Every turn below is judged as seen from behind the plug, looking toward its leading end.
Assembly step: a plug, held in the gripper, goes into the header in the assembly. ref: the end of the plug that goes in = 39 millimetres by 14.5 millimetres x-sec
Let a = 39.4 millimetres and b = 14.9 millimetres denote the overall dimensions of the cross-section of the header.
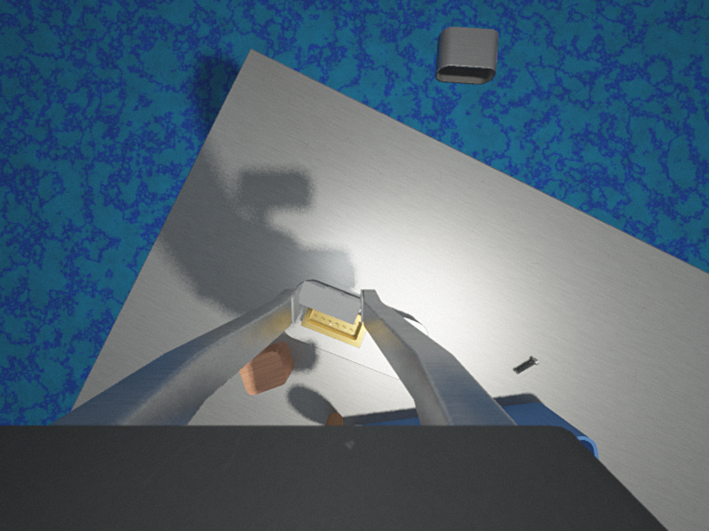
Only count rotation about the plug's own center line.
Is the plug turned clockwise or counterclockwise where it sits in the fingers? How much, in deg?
Clockwise, 20.9°
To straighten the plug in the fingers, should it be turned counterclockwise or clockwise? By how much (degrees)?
Counterclockwise, 20.9°
